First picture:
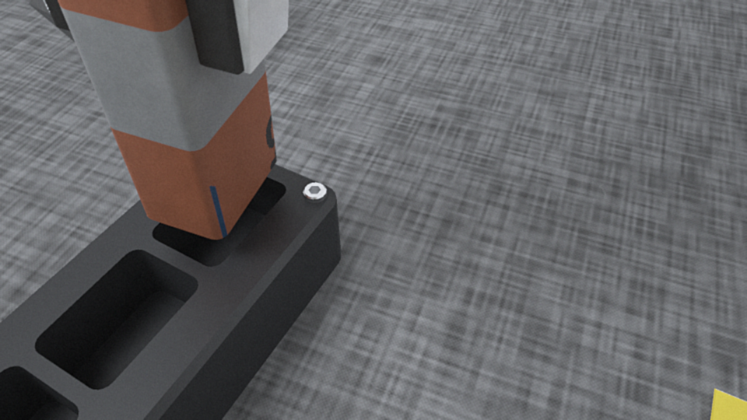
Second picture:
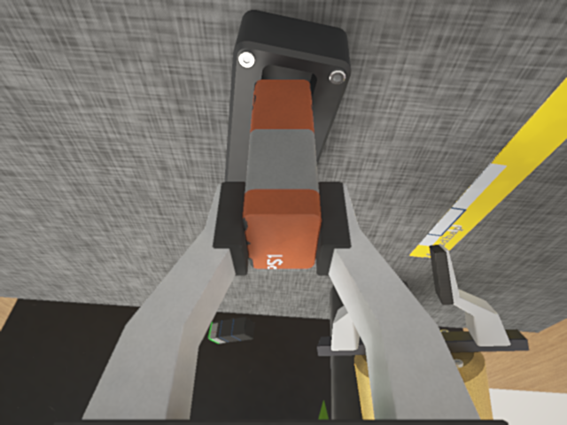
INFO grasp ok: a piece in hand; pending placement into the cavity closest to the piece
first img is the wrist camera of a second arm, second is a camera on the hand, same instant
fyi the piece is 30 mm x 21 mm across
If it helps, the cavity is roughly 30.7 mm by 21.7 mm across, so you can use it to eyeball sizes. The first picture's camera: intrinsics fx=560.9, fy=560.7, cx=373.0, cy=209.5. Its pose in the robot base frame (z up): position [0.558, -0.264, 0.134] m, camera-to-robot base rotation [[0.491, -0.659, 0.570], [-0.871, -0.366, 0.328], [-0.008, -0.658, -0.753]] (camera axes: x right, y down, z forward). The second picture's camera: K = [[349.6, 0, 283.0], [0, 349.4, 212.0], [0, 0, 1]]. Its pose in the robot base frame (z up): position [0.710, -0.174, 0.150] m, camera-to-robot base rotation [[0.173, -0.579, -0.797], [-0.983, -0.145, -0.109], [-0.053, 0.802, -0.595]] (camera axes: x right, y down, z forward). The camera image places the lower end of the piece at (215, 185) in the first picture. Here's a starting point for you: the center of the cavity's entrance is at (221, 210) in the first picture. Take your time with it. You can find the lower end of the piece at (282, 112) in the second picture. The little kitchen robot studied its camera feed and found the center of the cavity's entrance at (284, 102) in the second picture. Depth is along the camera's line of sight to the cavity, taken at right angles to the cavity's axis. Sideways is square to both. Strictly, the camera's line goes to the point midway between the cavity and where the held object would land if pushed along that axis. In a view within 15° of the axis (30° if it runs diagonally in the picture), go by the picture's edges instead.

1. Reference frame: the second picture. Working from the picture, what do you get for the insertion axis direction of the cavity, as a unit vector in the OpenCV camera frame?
[0.05, -0.80, 0.59]
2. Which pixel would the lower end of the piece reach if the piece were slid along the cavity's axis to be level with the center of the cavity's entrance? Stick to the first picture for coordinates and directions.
(222, 207)
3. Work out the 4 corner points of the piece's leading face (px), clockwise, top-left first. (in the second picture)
(254, 80), (309, 80), (305, 140), (259, 140)
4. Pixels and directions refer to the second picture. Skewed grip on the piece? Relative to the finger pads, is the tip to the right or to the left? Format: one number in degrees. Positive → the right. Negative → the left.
0
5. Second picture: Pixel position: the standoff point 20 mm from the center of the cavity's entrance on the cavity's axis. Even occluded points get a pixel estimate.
(281, 134)
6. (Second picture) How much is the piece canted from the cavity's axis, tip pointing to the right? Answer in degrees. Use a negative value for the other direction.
-3
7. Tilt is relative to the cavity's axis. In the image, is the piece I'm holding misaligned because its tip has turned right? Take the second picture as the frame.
No
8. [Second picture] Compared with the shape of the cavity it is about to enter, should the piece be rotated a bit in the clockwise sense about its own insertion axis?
Yes
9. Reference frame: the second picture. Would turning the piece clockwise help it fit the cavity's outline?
Yes.
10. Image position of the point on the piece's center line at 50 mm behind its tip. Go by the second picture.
(282, 212)
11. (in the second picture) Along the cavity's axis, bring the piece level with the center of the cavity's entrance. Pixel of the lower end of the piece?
(283, 100)
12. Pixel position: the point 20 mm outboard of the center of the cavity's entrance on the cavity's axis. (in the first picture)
(202, 152)
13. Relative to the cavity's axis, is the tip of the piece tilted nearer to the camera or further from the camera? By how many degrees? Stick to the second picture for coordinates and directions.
0°
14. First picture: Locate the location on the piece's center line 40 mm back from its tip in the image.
(178, 42)
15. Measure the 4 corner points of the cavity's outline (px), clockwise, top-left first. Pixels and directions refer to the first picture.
(146, 235), (226, 159), (291, 187), (214, 270)
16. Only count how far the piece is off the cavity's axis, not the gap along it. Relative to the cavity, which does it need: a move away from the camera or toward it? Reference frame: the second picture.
away
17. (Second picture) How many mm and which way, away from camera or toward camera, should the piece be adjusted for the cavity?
0.9 mm away from the camera.
